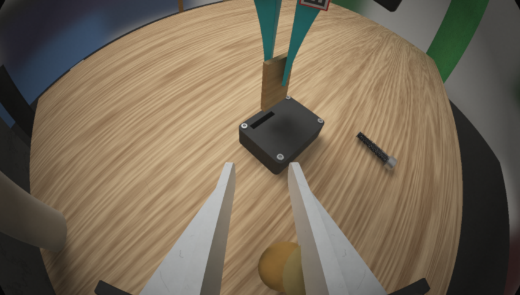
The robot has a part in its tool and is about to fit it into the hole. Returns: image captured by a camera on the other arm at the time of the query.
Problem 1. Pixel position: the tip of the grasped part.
(273, 102)

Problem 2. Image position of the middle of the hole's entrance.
(262, 119)

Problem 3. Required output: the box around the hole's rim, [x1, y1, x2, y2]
[249, 111, 275, 129]

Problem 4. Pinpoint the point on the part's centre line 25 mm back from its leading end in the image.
(276, 83)

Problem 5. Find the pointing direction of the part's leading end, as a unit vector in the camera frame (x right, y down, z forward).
[-0.04, 0.52, 0.85]

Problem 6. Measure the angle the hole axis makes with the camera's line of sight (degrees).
43 deg

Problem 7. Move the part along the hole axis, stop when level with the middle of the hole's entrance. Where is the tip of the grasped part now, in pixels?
(271, 115)

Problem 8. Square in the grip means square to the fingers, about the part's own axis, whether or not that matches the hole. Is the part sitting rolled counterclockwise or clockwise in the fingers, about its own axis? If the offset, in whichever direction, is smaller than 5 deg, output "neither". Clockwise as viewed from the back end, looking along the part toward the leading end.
clockwise

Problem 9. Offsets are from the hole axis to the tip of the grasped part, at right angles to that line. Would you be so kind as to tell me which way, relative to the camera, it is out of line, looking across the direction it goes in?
Away from the camera

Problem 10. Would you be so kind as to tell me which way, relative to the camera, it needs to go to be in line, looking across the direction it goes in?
Toward the camera

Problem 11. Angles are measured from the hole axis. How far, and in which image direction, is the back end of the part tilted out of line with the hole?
2° to the left

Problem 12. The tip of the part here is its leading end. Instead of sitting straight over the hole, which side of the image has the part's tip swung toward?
Right

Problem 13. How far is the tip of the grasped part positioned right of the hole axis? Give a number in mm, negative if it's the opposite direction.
8.5

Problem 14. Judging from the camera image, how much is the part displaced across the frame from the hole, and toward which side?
8.5 mm toward the right

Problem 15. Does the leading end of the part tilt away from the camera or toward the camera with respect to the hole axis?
away

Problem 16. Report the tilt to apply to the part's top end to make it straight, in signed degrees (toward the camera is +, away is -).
-3°
